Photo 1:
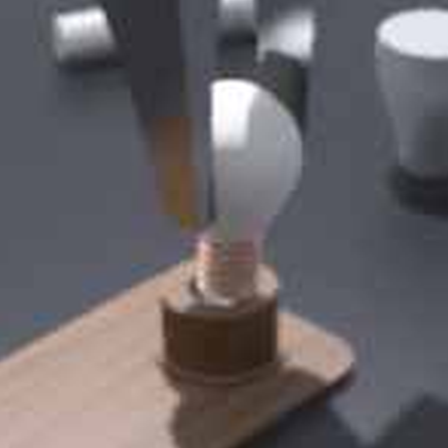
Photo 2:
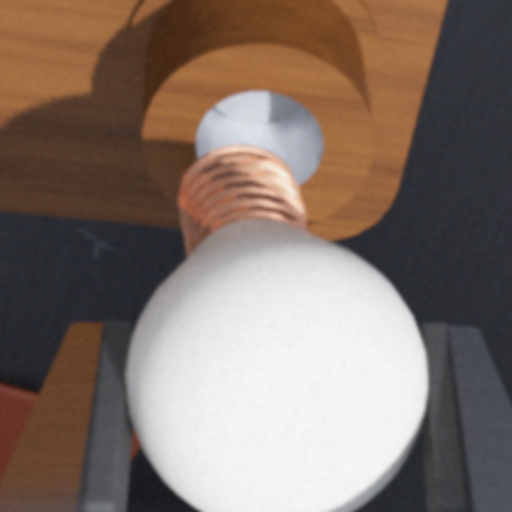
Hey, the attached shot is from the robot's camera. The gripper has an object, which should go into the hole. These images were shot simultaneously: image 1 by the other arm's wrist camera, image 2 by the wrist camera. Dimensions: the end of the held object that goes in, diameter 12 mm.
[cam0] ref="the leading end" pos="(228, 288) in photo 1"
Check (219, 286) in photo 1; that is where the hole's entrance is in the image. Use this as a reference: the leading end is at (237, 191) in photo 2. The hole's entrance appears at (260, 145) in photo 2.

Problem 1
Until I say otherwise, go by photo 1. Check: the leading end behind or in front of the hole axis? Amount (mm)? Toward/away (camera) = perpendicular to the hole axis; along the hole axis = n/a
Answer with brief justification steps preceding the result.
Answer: Photo 1: leading end at (228, 288), hole at (219, 286)
Photo 2: leading end at (237, 191), hole at (260, 145)
Let g be the gap along the axis, d the offset away from photo 1's camera, and s the offset to the right in photo 1
s ≈ 1.8 mm
In photo 1 it looks -0.4 mm out along the axis: 0.85 g + 0.53 d = -0.4
In photo 2 it looks -2.5 mm across the axis (right is positive): 0.83 d + 0.56 s = -2.5
Solving: g = 2.2 mm, d = -4.2 mm
Final answer: 4.2 mm in front
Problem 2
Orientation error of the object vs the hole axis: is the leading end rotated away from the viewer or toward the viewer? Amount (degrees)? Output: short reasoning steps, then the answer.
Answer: Leading end at (228, 288)
30 mm back along its center line: (231, 138)
If it were straight, that would be at (225, 145)
The difference has a component of 7.6 px away from the viewer
At about 2.55 px/mm, that's 7.6 / 2.55 = 3.0 mm
Its tail end leans asin(3.0 / 30) = 6° that way, so its leading end points toward the viewer
Final answer: 6° toward
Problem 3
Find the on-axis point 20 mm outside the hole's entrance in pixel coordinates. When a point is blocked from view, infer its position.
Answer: (216, 193)
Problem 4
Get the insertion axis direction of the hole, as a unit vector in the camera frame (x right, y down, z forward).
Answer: [0.05, 0.81, 0.58]
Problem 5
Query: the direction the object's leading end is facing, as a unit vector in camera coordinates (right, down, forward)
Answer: [0.01, 0.86, 0.50]
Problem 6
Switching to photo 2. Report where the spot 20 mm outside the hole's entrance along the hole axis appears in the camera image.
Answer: (268, 283)
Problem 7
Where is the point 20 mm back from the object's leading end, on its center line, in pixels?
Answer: (267, 327)
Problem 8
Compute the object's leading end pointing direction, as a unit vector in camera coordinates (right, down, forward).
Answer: [-0.23, -0.73, 0.64]
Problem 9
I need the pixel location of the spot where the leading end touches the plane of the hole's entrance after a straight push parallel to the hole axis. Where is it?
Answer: (237, 178)
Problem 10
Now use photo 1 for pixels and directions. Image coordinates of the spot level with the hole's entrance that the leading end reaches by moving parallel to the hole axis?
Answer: (228, 298)
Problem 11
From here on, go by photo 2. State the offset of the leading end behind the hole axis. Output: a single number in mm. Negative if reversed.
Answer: +3.9
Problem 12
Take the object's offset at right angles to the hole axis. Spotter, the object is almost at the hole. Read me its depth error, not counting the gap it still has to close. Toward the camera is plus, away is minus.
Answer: -3.9 mm
